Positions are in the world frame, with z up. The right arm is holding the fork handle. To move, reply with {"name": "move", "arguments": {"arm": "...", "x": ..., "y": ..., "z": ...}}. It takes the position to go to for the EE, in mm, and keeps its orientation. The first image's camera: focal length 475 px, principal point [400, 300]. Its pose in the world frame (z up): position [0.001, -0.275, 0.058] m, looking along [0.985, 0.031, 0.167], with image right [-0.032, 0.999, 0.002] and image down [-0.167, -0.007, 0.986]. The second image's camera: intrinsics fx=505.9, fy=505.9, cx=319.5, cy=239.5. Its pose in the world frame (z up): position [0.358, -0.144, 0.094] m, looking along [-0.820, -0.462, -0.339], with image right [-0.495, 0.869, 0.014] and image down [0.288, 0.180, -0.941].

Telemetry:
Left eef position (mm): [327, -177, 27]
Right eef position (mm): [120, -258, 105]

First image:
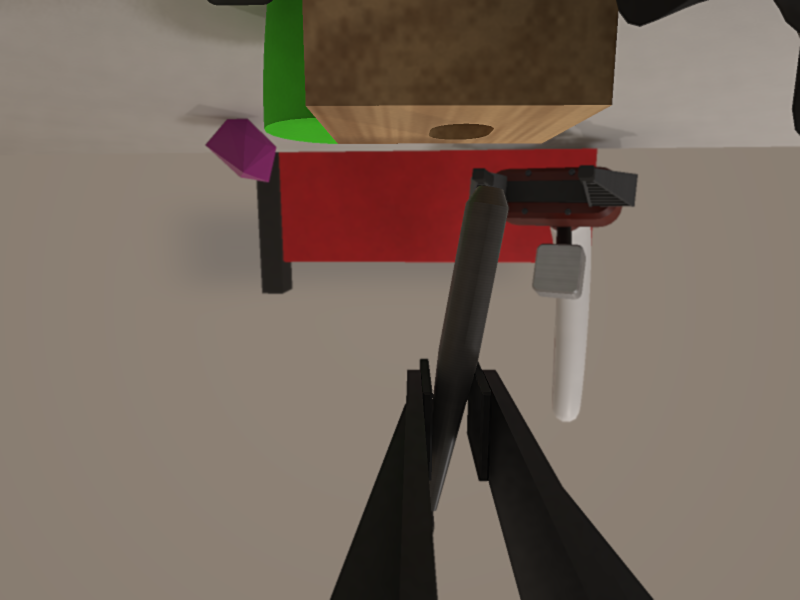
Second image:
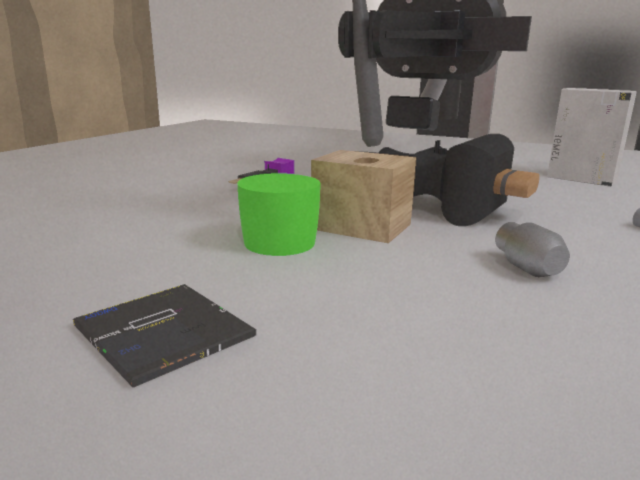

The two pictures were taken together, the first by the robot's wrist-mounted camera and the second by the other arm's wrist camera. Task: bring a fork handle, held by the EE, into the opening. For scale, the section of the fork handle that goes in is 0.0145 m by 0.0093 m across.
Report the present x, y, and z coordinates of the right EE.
[120, -258, 105]

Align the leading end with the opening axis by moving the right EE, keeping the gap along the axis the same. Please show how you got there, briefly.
Now at [120, -258, 105]
Move by [-12, -9, 0]
x: 120 - 12 = 108
y: -258 - 9 = -267
z: 105 + 0 = 105
So: {"name": "move", "arguments": {"arm": "right", "x": 108, "y": -267, "z": 105}}
